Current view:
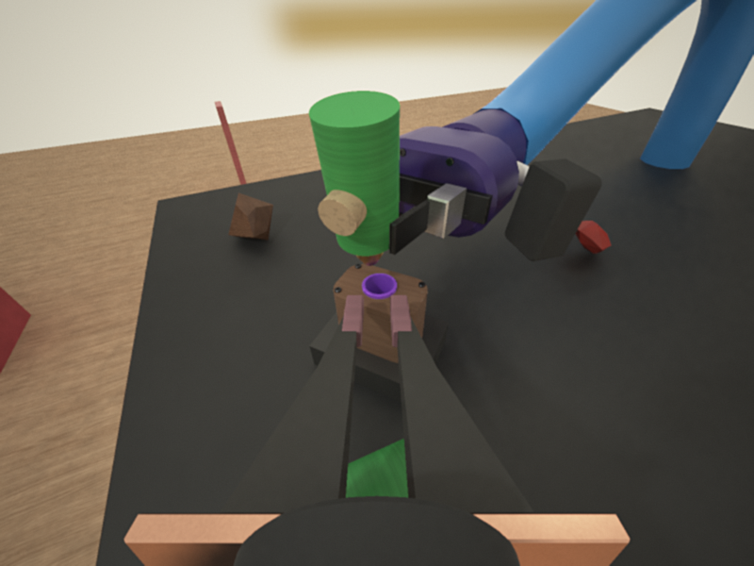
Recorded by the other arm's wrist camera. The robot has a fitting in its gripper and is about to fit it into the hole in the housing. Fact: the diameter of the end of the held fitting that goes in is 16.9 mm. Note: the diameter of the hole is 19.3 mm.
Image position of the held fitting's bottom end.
(370, 260)
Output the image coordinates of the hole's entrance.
(379, 284)
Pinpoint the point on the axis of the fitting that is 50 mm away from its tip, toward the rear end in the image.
(362, 189)
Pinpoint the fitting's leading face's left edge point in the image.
(362, 260)
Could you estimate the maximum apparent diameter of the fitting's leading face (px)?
15 px
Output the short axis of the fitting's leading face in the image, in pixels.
11 px
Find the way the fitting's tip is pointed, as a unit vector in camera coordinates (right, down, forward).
[0.06, 0.65, 0.76]
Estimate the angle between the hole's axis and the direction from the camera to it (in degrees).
48.6 degrees
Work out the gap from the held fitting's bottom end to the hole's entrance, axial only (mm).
18 mm
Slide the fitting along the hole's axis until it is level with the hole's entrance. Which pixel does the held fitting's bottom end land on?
(371, 282)
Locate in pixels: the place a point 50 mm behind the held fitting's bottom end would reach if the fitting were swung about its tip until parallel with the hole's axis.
(366, 182)
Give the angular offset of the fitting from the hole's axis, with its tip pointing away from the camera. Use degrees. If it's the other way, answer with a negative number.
8.1
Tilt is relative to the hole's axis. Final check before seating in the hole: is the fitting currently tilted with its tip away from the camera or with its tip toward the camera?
It is tilted with its tip 8.1° away from the camera.
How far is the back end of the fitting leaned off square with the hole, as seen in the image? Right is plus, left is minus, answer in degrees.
-2.2°
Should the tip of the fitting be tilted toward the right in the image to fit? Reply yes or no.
no
